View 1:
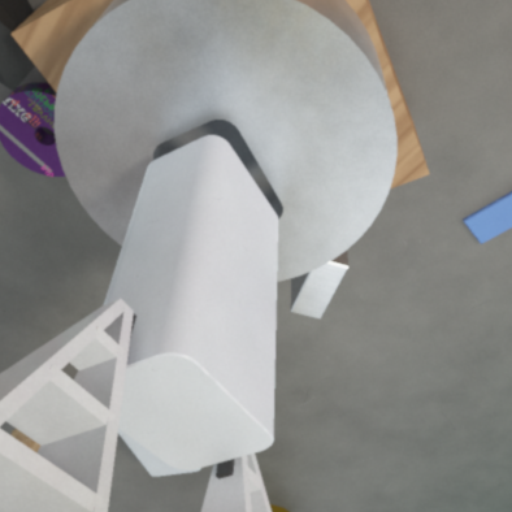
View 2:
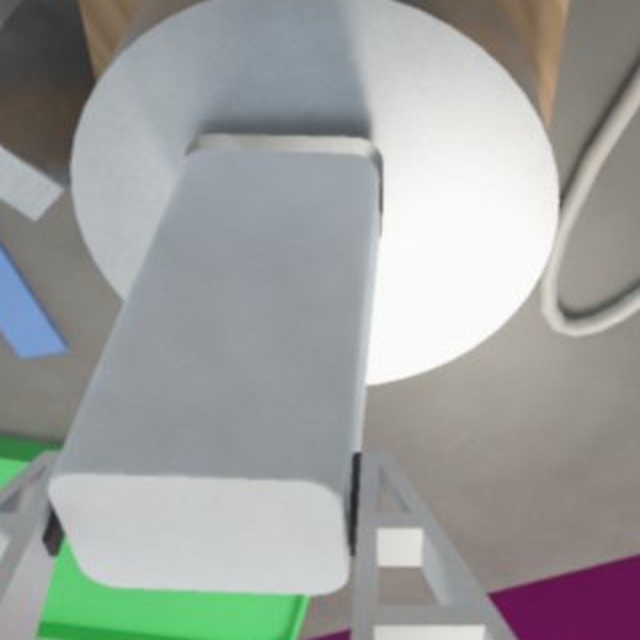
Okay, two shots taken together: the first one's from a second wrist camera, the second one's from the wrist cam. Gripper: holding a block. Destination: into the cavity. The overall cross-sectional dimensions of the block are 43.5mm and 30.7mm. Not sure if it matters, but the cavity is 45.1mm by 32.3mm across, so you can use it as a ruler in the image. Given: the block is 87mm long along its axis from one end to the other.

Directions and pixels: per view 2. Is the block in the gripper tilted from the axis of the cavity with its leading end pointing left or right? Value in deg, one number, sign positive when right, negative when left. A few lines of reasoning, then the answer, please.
Leading end at [283, 208]
50 mm back along its center line: [245, 365]
If it were straight, that would be at [256, 365]
The difference has a component of 11.0 px left
At about 5.48 px/mm, that's 11.0 / 5.48 = 2.0 mm
Its tail end leans asin(2.0 / 50) = 2° that way, so its leading end points right
=> 2
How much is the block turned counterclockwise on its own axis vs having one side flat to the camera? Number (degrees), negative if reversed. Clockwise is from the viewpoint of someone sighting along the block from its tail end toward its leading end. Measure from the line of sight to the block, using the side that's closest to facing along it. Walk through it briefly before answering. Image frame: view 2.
Across its leading end, its midline runs from [188, 206] to [379, 211]
Square to the camera, that would run from [188, 184] to [376, 232]
So it's rolled about 16° counterclockwise
=> 16
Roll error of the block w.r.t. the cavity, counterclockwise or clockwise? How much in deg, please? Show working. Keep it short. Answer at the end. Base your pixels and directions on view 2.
Across its leading end, its midline runs from [188, 206] to [379, 211]
Matched to the cavity, that would run from [188, 204] to [379, 213]
So it's rolled about 2° counterclockwise
=> counterclockwise, 2°
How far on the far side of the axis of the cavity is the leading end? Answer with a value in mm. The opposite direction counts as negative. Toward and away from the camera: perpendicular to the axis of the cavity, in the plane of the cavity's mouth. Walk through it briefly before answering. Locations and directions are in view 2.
View 2: leading end at [283, 208], cavity at [287, 196]
View 1: leading end at [215, 197], cavity at [220, 185]
Let g be the gap along the axis, d the offset away from view 2's camera, and s the offset to the right in view 2
s ≈ -0.3 mm
In view 2 it looks 2.9 mm out along the axis: 0.57 g + 0.82 d = 2.9
In view 1 it looks 4.5 mm out along the axis: 0.55 g - 0.39 d - 0.73 s = 4.5
Solving: g = 6.9 mm, d = -1.3 mm
=> -1.3
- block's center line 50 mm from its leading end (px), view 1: [198, 303]
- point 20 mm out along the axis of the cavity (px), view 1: [213, 218]
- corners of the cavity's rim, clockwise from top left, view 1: [144, 150], [228, 112], [289, 216], [213, 245]
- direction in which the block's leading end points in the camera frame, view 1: [-0.02, -0.69, 0.73]
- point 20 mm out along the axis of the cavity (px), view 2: [278, 248]
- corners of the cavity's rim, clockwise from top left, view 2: [181, 133], [384, 138], [382, 253], [198, 248]
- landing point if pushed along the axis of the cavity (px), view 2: [286, 191]
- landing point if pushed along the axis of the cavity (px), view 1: [217, 186]
